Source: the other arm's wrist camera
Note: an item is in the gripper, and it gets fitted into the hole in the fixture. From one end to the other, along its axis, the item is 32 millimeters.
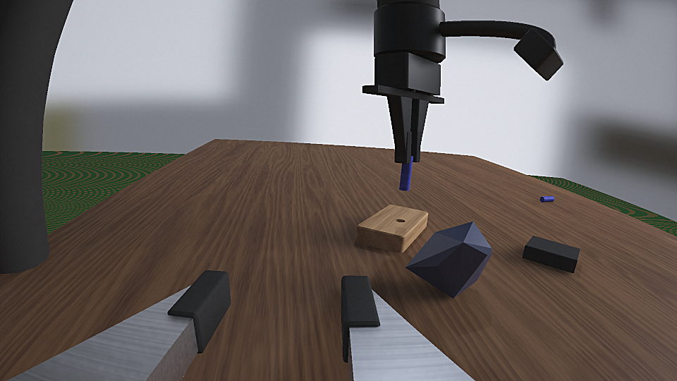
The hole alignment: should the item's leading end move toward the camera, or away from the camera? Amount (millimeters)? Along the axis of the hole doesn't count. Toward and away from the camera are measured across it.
Can't tell exactly from this view: probably between 8.0 mm toward and 6.0 mm away. A closer look or another angle would help.
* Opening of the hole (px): (400, 220)
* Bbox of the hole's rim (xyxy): [395, 219, 405, 222]
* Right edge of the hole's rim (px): (405, 221)
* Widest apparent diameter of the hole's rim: 10 px
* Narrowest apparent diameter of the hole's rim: 3 px
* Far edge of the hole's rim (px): (400, 219)
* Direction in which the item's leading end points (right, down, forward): [-0.08, 0.97, 0.24]
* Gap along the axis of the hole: 30.4 mm
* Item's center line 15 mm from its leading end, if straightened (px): (406, 173)
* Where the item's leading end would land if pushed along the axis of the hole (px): (400, 220)
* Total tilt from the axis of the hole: 0 deg
